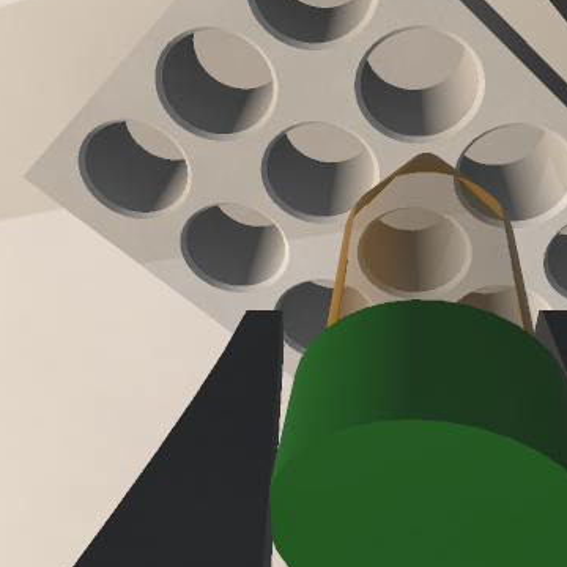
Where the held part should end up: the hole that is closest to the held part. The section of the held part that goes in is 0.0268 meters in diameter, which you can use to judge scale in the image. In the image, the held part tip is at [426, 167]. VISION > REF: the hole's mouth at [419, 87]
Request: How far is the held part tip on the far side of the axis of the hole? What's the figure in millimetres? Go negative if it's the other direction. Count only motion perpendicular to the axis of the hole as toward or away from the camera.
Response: 0.4
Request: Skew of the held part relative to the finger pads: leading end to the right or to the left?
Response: Right
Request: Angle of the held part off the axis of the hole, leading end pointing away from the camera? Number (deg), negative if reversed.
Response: 1
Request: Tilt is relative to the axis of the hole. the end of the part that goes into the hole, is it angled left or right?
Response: right
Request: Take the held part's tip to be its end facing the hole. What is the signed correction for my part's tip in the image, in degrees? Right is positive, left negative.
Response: -3°
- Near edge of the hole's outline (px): [413, 31]
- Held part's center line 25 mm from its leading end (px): [427, 248]
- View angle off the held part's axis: 30°
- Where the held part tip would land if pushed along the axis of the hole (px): [418, 88]
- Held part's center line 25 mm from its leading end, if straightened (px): [435, 249]
